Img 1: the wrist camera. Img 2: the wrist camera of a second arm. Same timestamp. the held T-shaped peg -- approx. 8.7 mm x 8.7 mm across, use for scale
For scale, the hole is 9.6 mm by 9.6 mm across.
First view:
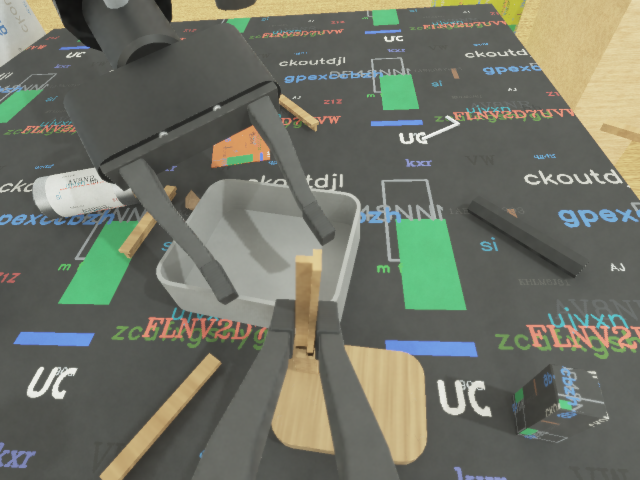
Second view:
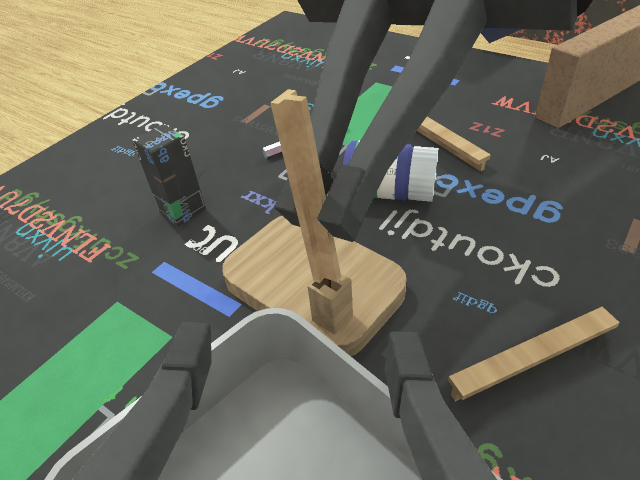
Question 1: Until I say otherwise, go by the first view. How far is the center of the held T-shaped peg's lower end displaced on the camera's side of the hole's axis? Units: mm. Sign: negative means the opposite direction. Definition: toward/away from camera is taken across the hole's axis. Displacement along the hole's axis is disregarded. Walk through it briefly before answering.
The first view: tip at (304, 343), hole at (305, 345)
The second view: tip at (329, 276), hole at (329, 282)
Let g be the gap along the axis, d the offset away from the first view's camera, and s the offset to the right in the first view
s ≈ -0.2 mm
In the first view it looks 1.2 mm out along the axis: 0.41 g + 0.91 d = 1.2
In the second view it looks 2.3 mm out along the axis: 0.66 g - 0.71 d + 0.26 s = 2.3
Solving: g = 3.4 mm, d = -0.2 mm
Final answer: 0.2

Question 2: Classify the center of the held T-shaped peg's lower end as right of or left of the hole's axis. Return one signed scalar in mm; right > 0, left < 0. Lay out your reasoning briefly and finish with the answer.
Tip at (304, 343), hole at (305, 345)
Gap along the axis ≈ 3.4 mm
Pushed straight in, it lands at (305, 346)
Its miss has a component of 0.4 px left
Scale that way ≈ 2.03 px/mm
Offset = 0.4 / 2.03 = 0.2 mm
Final answer: -0.2

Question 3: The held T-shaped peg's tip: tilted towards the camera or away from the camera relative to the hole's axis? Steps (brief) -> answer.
If it were straight, the held T-shaped peg would be seen about 24° from end-on
It's seen about 22° from end-on
Its rear end leans 24 - 22 = 2° towards the camera, so its tip points away from the camera
Final answer: away

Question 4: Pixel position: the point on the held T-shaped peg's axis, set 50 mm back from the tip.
(307, 290)

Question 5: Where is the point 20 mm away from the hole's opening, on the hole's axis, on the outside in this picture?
(301, 327)

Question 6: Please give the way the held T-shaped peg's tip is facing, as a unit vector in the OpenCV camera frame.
[-0.05, 0.63, 0.78]

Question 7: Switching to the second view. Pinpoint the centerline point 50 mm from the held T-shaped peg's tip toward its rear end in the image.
(304, 159)

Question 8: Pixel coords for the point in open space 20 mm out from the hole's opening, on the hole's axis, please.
(326, 244)

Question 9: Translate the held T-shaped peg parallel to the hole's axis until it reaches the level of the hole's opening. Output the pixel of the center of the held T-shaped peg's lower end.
(330, 282)

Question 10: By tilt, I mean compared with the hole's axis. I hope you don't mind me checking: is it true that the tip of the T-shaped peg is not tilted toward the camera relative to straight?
No
